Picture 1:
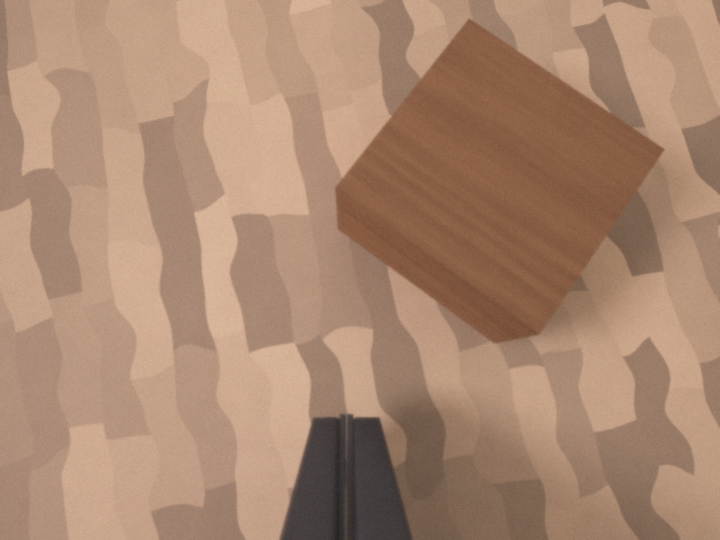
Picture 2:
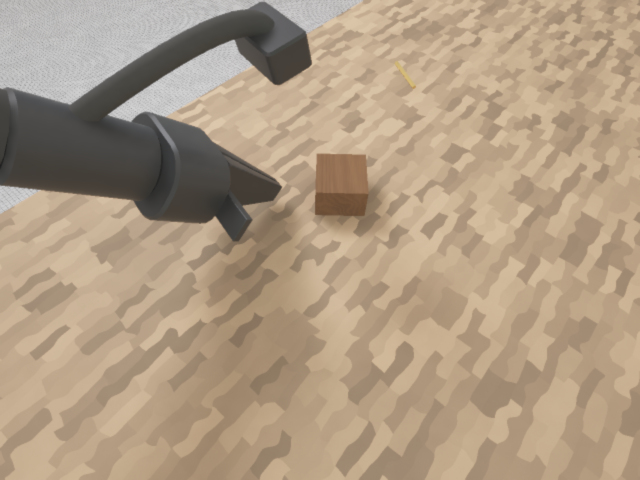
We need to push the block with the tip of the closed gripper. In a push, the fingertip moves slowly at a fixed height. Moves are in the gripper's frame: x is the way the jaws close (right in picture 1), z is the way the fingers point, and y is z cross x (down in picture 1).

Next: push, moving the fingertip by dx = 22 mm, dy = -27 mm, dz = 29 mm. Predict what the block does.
It slides along with almost no turn.

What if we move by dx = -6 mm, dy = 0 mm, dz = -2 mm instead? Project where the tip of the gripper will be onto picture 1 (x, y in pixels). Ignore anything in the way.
(318, 448)

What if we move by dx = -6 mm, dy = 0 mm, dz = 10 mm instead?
(320, 400)
